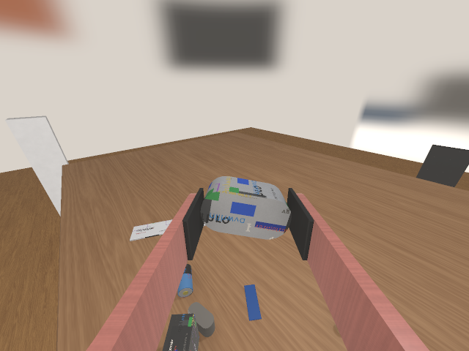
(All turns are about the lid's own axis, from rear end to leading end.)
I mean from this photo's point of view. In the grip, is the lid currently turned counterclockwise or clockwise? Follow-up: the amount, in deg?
11° clockwise
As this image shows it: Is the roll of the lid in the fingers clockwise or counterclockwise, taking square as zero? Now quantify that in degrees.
11° clockwise
